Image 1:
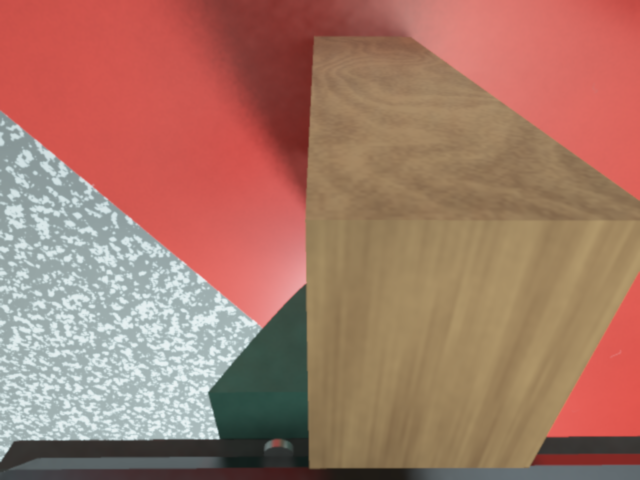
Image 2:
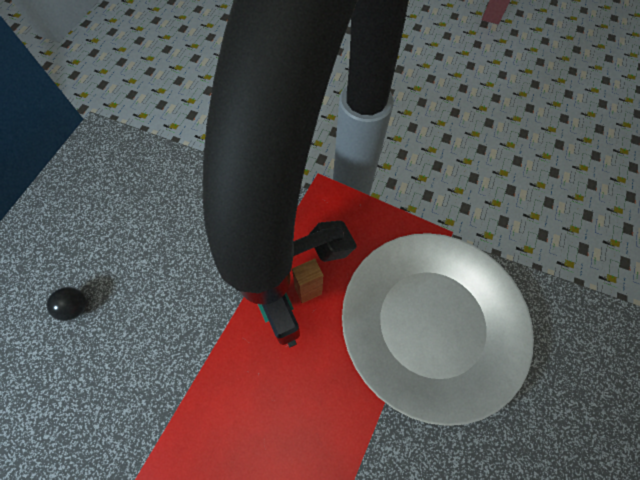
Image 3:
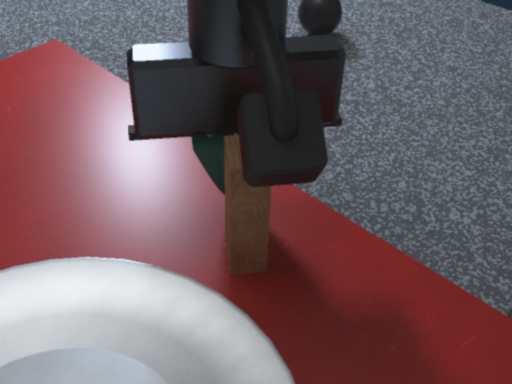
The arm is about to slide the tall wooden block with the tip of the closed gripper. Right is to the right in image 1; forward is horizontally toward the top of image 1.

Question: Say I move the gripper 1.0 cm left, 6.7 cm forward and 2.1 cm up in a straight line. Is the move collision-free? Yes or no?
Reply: No
